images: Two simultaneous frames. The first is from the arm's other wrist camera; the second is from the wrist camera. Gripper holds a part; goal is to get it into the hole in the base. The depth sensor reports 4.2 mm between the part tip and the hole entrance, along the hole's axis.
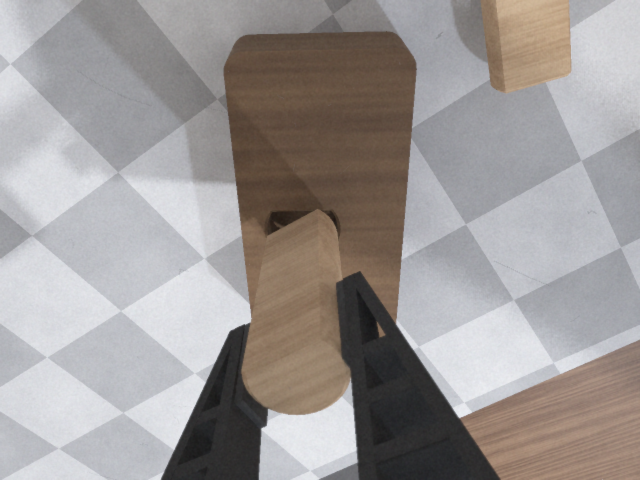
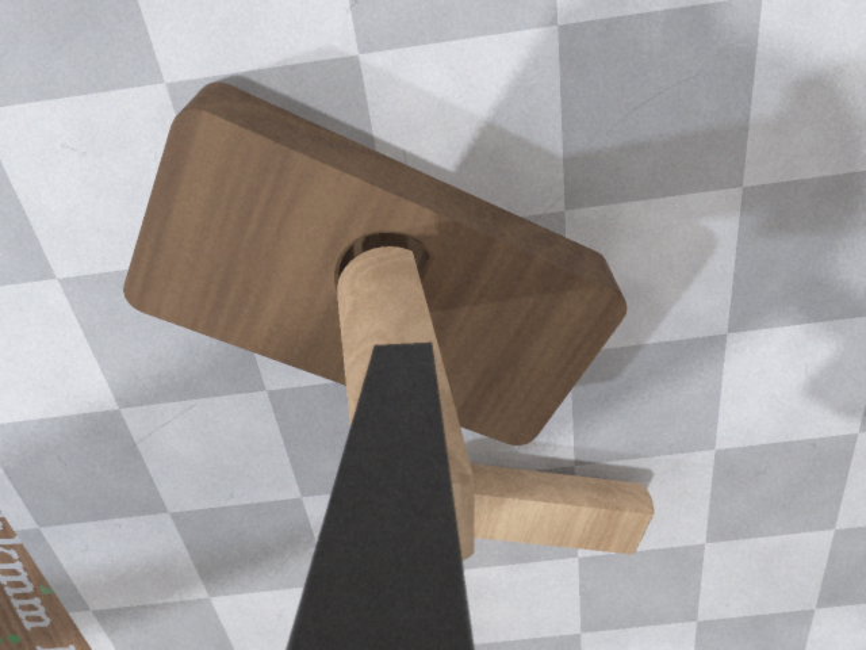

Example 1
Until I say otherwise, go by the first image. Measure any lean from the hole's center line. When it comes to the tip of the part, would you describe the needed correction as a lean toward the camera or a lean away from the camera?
Toward

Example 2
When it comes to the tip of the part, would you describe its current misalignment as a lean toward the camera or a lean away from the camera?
Away

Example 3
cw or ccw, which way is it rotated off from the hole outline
ccw

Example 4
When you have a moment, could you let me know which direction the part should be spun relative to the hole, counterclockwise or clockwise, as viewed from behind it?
Clockwise

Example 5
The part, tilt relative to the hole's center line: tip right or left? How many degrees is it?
1 deg right
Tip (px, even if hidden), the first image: x=302, y=237
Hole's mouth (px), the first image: x=302, y=230
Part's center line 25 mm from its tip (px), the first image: x=301, y=271
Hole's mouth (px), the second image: x=387, y=279
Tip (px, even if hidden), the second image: x=386, y=287
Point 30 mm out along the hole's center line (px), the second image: x=383, y=347
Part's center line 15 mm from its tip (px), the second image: x=393, y=322
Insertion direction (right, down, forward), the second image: [-0.03, -0.54, 0.84]
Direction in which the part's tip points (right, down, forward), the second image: [-0.16, -0.58, 0.80]
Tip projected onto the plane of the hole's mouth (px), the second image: x=386, y=278
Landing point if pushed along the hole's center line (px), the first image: x=302, y=230
